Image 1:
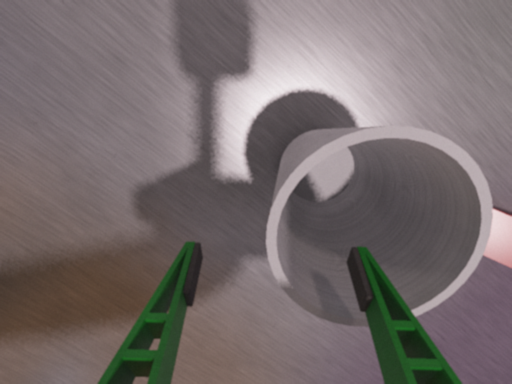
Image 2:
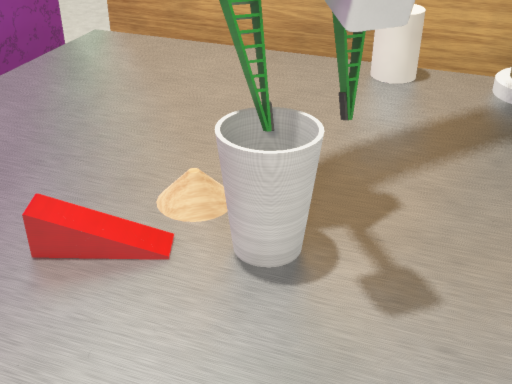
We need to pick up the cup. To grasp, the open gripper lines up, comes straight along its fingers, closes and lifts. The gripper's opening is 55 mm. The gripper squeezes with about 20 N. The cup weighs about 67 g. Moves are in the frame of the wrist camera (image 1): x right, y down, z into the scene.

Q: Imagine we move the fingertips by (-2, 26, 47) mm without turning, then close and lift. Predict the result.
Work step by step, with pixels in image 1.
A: Open fingertips: (215, 278) and (316, 281)
Their height above the table: 56 mm
Way in: clear.
Between the pads: nothing. They close 16 mm to the side of it.
Answer: The fingers miss it, and close on air.

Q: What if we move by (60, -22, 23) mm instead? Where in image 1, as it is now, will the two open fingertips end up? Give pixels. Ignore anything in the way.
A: (341, 191) and (462, 194)

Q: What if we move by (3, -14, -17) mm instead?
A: (201, 217) and (377, 222)

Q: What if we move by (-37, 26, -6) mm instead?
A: (95, 325) and (250, 330)

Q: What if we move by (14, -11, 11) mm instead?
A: (240, 218) and (372, 221)

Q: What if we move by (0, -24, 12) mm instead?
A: (207, 187) and (338, 191)

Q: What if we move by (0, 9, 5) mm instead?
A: (204, 271) and (344, 275)
